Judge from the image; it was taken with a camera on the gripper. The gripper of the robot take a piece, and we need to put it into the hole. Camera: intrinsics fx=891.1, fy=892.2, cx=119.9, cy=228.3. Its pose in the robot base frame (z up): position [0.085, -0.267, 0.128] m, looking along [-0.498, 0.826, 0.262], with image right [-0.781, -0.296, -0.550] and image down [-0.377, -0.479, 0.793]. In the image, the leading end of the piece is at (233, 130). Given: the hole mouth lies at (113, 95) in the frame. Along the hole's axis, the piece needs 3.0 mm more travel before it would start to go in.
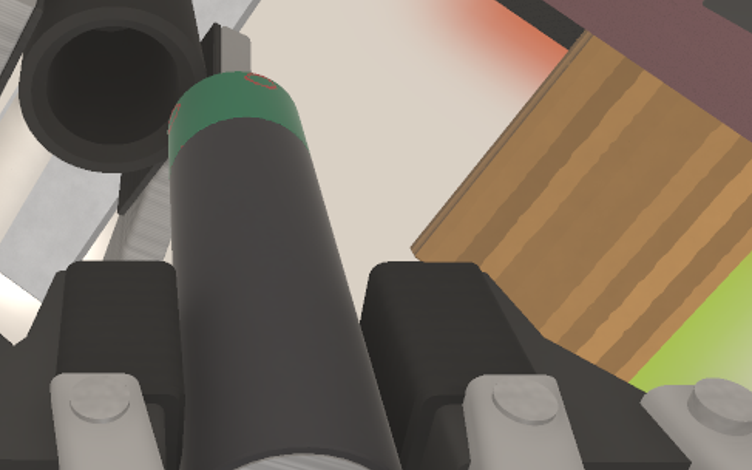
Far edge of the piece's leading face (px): (238, 185)
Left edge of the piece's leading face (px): (168, 138)
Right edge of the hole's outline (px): (181, 85)
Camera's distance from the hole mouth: 12.5 cm
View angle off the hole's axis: 30 deg
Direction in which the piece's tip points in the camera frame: [0.03, -0.57, 0.82]
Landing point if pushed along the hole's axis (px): (230, 119)
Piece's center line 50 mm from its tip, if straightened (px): (296, 411)

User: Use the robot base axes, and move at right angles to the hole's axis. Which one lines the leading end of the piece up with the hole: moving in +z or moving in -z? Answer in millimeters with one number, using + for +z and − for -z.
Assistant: 6

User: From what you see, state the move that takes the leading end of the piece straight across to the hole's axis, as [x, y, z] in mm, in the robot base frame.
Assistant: [15.5, 4.0, 6.1]

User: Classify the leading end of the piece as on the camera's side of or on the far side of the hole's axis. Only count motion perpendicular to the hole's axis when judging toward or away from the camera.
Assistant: Far side

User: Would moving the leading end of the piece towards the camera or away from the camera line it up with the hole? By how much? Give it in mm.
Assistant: Towards, 6 mm

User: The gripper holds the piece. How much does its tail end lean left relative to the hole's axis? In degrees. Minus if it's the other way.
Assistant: 2

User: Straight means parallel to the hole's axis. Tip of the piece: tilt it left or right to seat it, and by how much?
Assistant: Left by 2°

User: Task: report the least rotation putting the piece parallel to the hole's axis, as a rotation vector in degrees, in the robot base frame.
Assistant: [-1, -1, -4]

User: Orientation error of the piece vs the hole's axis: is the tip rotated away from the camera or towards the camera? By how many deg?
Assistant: Away, 4 deg

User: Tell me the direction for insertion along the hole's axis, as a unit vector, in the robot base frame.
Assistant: [-0.14, 0.95, -0.28]
